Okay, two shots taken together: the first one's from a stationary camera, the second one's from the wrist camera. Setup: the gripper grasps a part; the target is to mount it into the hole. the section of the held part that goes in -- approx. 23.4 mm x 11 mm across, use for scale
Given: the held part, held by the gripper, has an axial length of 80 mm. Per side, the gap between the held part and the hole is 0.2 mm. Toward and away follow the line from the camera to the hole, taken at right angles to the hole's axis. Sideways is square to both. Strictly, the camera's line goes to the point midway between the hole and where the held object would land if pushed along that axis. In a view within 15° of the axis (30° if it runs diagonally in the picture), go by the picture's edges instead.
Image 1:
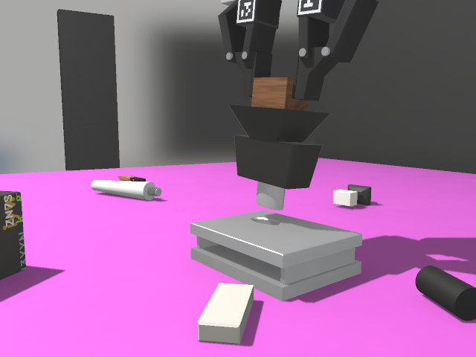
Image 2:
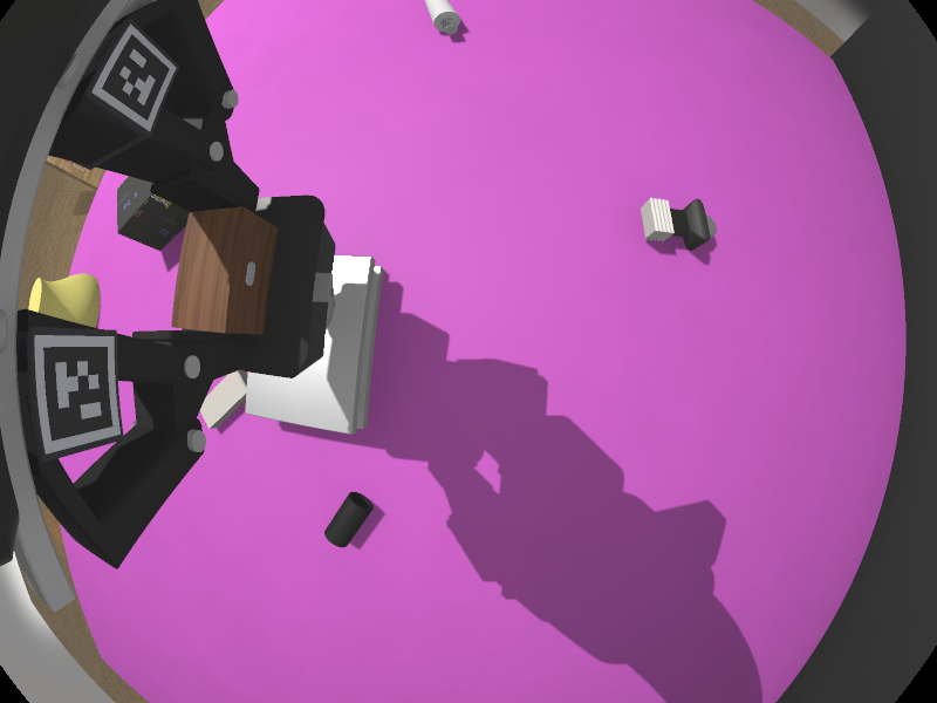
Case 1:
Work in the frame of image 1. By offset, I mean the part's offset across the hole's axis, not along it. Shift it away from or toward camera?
Toward
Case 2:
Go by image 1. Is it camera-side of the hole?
No.
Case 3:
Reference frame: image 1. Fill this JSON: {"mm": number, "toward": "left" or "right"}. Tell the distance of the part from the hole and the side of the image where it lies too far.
{"mm": 2.2, "toward": "right"}
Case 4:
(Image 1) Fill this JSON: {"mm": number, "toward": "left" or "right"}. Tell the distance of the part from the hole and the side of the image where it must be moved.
{"mm": 2.2, "toward": "left"}
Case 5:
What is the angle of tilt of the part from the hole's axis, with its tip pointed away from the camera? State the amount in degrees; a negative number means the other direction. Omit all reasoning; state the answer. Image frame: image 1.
1
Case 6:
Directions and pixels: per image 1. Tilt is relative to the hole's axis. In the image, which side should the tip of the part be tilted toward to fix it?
Right
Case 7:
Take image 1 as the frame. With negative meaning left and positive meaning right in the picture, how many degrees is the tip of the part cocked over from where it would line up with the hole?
-5°
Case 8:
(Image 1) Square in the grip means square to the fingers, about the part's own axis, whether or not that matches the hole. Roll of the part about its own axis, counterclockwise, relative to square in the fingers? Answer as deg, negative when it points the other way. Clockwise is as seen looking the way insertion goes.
-5
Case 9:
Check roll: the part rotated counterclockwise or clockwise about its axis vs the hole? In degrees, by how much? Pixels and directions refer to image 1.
0°
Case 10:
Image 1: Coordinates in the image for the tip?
(269, 206)
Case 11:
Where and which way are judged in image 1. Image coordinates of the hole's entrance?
(265, 220)
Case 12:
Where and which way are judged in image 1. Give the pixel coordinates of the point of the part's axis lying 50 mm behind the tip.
(276, 128)
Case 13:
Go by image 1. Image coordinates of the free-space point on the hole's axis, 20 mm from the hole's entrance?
(265, 189)
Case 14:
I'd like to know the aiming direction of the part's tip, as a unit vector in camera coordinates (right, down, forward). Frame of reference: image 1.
[-0.08, 0.98, 0.16]
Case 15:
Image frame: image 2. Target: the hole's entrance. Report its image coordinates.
(322, 307)
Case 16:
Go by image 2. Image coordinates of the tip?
(321, 302)
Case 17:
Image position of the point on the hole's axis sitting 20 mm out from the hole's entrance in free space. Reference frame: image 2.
(302, 298)
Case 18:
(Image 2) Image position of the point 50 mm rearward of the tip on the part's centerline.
(263, 285)
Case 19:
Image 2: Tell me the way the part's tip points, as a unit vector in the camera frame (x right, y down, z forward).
[0.00, 0.00, 1.00]
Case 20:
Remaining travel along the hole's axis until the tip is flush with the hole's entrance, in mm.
8.9 mm
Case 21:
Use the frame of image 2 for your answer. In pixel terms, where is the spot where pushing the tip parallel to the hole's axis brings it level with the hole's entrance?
(329, 305)
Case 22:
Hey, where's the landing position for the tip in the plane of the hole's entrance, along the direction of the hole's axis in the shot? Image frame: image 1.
(269, 219)
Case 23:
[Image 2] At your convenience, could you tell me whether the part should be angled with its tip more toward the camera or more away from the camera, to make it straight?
Toward
